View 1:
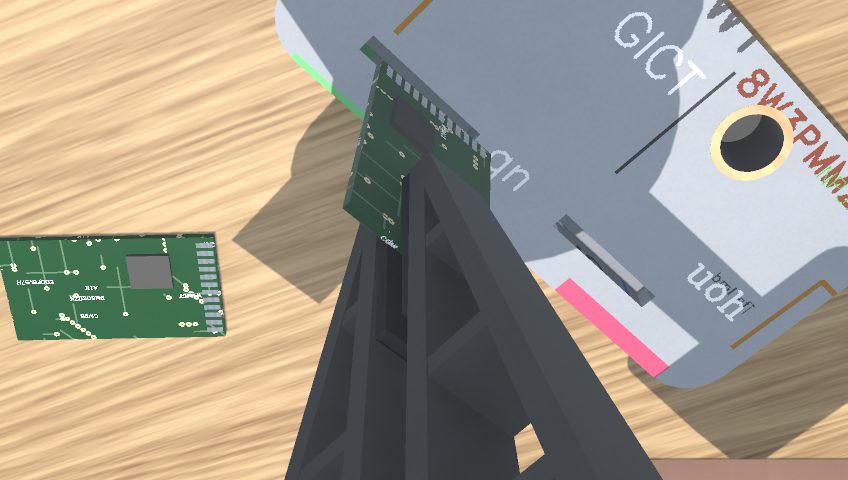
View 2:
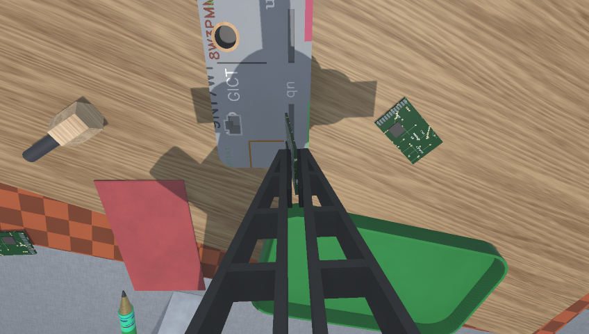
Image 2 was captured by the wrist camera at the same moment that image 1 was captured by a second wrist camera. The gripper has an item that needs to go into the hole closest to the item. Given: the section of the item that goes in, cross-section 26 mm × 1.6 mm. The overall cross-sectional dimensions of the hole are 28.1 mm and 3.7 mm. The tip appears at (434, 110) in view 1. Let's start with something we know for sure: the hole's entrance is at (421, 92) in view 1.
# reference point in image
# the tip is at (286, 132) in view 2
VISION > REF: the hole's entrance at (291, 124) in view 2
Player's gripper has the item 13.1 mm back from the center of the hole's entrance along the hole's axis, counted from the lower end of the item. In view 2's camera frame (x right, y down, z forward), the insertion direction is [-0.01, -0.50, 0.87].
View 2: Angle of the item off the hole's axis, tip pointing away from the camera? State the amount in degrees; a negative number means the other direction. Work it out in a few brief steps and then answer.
If it were straight, the item would be seen about 23° from end-on
It's seen about 25° from end-on
Its rear end leans 25 - 23 = 2° farther from the camera, so its tip points closer to the camera
So: -2
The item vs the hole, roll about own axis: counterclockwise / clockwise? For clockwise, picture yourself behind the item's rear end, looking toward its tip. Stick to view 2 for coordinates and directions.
Counterclockwise
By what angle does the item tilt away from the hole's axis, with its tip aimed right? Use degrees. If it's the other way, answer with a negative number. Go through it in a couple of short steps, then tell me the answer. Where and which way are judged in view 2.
Tip at (286, 132)
30 mm back along its center line: (292, 156)
If it were straight, that would be at (286, 155)
The difference has a component of 5.5 px right
At about 1.88 px/mm, that's 5.5 / 1.88 = 2.9 mm
Its rear end leans asin(2.9 / 30) = 6° that way, so its tip points left
So: -6
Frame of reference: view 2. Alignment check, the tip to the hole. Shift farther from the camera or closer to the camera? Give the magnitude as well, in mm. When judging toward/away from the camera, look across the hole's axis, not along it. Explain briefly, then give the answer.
View 2: tip at (286, 132), hole at (291, 124)
View 1: tip at (434, 110), hole at (421, 92)
Let g be the gap along the axis, d the offset away from view 2's camera, and s the offset to the right in view 2
s ≈ -2.9 mm
In view 2 it looks 4.7 mm out along the axis: 0.37 g + 0.93 d + 0.02 s = 4.7
In view 1 it looks 3.1 mm out along the axis: 0.37 g - 0.68 d + 0.63 s = 3.1
Solving: g = 13.1 mm, d = -0.1 mm
So: Farther, 0.1 mm
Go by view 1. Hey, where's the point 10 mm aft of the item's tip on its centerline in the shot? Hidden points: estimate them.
(431, 136)
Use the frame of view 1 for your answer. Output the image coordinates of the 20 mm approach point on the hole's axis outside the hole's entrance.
(423, 137)
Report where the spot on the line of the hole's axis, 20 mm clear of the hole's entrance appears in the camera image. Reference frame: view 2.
(291, 137)
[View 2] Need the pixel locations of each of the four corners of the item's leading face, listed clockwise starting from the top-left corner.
(284, 112), (287, 112), (288, 151), (286, 151)
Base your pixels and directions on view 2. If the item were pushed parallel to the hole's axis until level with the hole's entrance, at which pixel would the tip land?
(286, 124)
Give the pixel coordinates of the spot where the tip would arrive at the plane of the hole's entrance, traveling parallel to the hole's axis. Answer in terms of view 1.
(432, 82)
